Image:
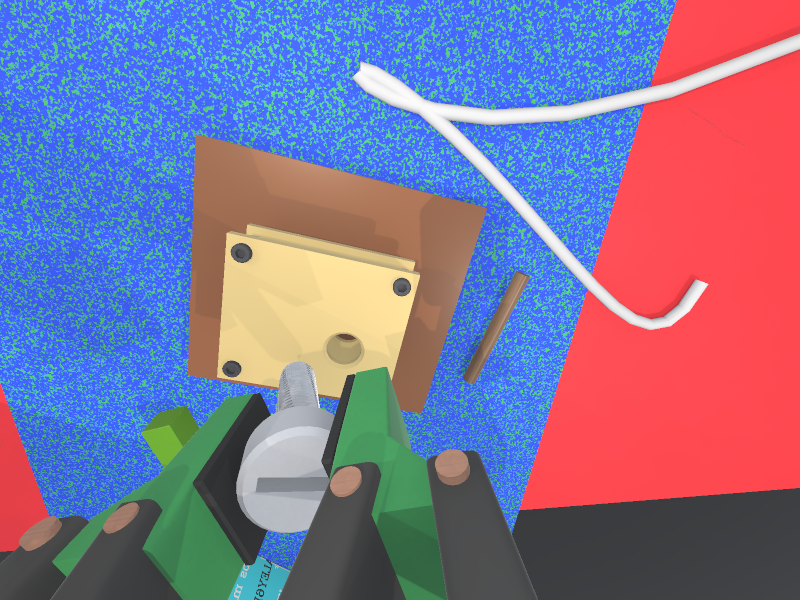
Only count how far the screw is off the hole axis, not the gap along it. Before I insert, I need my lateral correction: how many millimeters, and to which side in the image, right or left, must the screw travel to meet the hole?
13.2 mm, right

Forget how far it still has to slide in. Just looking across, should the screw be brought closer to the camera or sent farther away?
closer

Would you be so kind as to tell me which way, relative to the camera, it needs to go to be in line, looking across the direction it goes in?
Toward the camera

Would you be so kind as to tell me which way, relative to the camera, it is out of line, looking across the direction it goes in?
Away from the camera

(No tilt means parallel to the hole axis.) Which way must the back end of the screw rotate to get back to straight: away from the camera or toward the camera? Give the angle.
Away from the camera, 16°

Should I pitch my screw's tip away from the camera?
No.

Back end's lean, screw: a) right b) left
a

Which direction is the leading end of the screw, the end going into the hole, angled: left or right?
left

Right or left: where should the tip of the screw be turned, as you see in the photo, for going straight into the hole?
right
